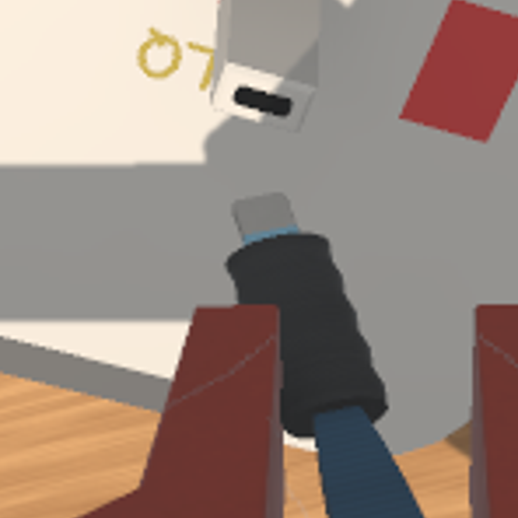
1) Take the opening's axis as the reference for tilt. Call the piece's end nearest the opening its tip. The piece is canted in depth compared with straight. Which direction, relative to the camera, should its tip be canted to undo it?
Away from the camera

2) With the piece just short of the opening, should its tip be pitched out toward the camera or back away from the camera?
Back away from the camera

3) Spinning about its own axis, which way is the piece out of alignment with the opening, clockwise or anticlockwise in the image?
It's out anticlockwise.

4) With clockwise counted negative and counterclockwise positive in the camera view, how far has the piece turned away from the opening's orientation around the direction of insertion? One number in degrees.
+20°

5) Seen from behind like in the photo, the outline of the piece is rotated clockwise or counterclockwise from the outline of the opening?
counterclockwise

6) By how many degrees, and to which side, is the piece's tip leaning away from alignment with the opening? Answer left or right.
16 degrees, left
